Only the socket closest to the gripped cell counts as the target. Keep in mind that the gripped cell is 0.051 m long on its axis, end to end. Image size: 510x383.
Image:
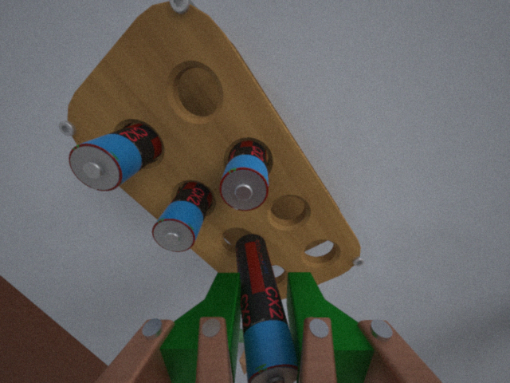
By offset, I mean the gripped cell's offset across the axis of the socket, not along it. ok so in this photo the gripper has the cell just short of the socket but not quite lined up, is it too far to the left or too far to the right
too far to the right

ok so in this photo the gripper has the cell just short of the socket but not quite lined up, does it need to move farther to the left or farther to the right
farther to the left

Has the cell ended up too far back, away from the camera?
No

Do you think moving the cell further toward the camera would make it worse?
Yes

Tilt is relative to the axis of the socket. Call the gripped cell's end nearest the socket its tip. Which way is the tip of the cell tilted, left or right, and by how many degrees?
Left, 10 degrees
